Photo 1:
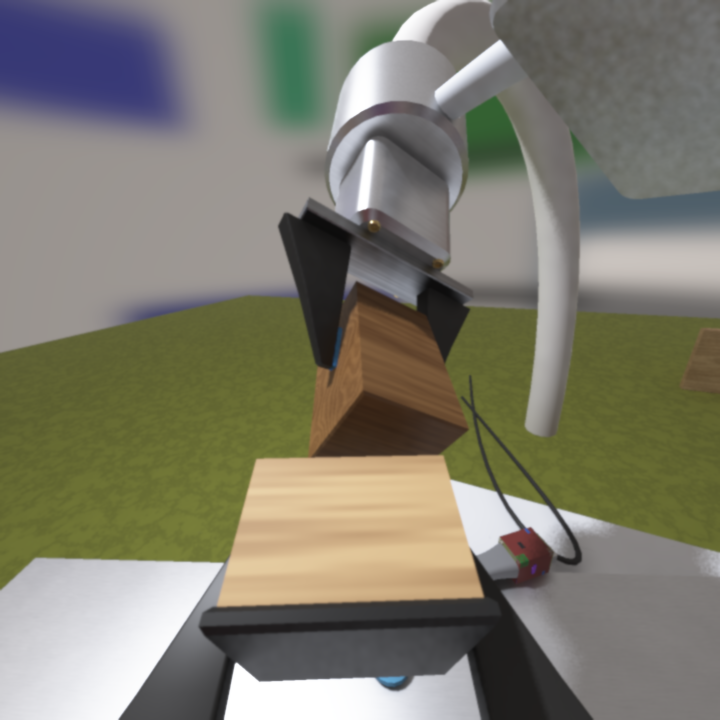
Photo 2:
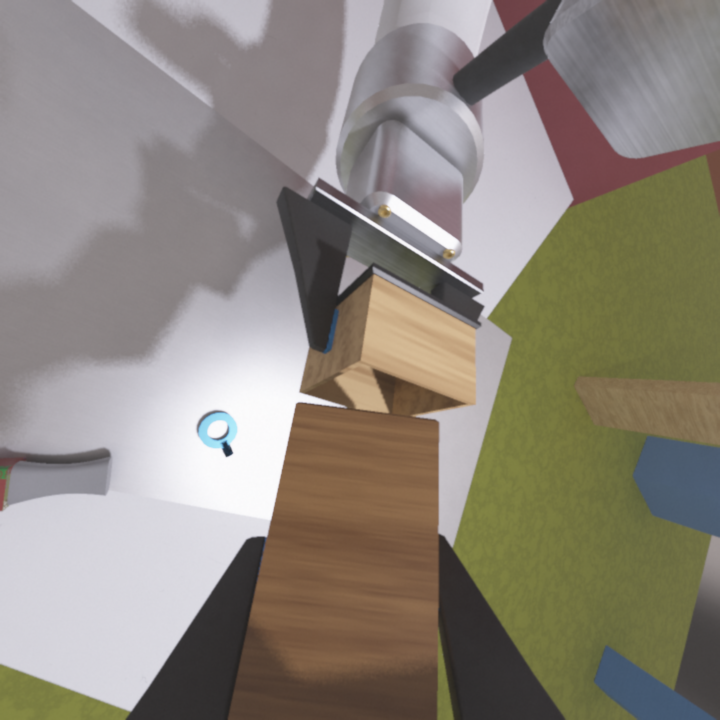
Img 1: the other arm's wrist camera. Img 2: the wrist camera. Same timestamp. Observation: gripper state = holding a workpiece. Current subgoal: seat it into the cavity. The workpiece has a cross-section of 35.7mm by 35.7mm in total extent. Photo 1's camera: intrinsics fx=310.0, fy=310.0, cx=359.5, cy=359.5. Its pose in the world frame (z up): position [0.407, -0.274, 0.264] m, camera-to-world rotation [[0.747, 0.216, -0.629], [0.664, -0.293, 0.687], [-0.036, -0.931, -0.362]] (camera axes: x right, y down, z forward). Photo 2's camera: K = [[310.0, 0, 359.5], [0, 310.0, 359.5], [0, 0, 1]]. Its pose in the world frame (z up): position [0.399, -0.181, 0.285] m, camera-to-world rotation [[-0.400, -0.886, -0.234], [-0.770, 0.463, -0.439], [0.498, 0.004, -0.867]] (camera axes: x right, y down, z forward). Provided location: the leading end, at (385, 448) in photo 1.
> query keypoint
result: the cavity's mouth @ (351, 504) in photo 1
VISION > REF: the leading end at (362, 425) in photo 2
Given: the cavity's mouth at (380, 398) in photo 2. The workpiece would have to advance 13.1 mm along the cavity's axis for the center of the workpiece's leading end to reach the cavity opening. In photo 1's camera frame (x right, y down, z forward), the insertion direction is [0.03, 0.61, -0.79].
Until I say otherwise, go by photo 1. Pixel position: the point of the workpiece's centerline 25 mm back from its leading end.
(378, 389)
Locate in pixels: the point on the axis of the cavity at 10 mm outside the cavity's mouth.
(350, 472)
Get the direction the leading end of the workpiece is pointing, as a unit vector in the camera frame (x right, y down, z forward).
[0.04, 0.64, -0.77]
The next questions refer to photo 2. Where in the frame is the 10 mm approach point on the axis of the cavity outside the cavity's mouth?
(377, 426)
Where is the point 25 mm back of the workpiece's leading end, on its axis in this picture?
(351, 519)
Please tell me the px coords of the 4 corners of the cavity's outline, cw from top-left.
(304, 393), (362, 364), (468, 404), (391, 419)
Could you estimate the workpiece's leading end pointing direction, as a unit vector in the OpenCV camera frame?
[0.12, -0.90, 0.43]
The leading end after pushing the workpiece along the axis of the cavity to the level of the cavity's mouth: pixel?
(368, 384)
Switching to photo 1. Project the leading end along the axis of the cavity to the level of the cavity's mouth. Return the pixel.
(390, 488)
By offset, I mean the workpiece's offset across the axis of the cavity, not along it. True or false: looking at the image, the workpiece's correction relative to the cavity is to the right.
False
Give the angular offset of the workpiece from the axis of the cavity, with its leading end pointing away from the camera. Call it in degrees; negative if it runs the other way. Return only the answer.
2
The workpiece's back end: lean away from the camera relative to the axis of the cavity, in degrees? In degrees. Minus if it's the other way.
-2
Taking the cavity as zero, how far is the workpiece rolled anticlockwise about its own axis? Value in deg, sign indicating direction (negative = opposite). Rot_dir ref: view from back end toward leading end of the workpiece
28
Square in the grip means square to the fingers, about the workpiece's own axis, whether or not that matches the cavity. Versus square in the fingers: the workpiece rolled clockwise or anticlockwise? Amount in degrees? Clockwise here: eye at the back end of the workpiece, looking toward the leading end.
2° clockwise
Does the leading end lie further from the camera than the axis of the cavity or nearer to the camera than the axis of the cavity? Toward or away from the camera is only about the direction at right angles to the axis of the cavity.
nearer
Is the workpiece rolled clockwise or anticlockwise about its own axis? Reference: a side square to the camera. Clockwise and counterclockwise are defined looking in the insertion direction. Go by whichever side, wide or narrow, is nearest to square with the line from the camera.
anticlockwise
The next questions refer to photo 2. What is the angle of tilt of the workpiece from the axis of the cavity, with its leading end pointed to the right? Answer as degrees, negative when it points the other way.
-1
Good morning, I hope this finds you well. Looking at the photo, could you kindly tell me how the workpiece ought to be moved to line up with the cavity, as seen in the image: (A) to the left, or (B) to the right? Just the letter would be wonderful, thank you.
B
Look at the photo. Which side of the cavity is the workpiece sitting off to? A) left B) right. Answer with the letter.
A
